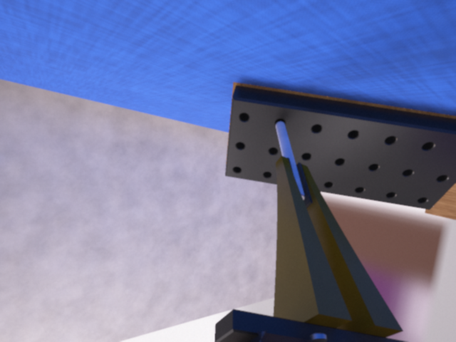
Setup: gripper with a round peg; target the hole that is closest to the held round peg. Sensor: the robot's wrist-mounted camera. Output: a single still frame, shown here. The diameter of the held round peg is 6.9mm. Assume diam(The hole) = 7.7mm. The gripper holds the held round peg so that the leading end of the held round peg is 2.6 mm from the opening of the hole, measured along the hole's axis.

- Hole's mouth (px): [280, 123]
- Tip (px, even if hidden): [280, 125]
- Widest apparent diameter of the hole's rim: 10 px
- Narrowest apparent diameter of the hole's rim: 8 px
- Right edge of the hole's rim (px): [285, 123]
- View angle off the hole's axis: 32°
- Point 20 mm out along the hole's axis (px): [279, 138]
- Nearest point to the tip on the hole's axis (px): [280, 125]
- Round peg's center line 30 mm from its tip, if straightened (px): [279, 149]
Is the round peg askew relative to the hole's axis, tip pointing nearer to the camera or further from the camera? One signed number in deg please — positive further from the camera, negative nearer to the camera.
0
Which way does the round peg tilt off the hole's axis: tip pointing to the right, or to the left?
Left
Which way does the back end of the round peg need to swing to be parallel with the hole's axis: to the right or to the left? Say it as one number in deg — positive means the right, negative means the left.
-9
